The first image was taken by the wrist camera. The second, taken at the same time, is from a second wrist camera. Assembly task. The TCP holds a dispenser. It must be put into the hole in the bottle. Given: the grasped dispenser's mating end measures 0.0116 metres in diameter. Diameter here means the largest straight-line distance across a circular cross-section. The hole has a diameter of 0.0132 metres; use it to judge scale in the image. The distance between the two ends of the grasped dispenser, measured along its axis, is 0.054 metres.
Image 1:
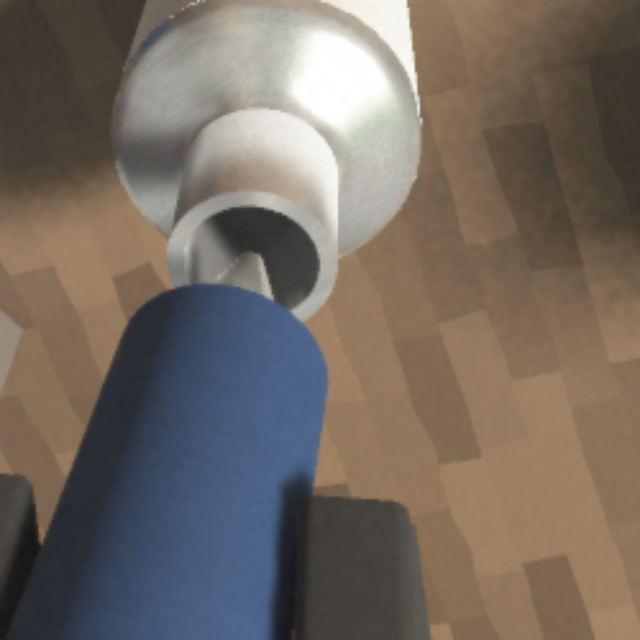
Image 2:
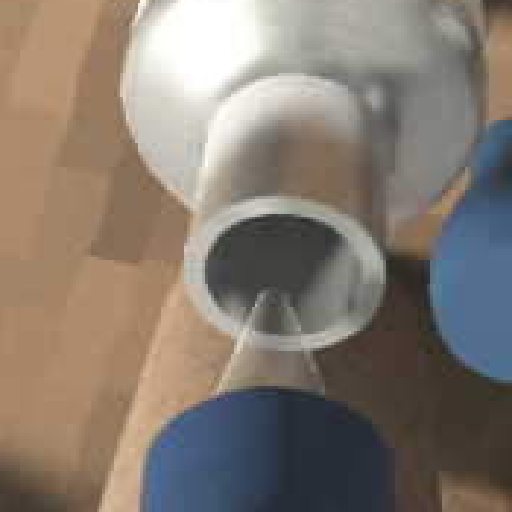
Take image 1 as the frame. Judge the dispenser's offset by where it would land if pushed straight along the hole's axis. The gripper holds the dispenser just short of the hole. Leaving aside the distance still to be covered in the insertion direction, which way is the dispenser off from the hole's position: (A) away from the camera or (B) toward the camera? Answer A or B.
B
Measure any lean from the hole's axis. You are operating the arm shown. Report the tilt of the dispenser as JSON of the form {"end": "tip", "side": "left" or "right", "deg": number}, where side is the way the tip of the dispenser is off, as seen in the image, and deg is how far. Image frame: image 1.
{"end": "tip", "side": "right", "deg": 5}
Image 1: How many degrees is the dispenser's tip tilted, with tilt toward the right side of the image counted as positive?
5°
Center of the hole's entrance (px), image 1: (251, 263)
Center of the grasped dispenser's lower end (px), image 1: (250, 261)
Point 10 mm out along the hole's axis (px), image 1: (244, 329)
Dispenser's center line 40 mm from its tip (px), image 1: (162, 599)
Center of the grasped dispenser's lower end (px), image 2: (273, 298)
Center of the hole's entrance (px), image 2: (284, 276)
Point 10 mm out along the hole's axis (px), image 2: (273, 371)
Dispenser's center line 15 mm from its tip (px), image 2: (269, 460)
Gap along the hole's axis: 1 mm
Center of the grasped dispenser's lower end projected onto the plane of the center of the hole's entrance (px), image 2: (274, 285)
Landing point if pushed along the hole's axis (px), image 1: (251, 252)
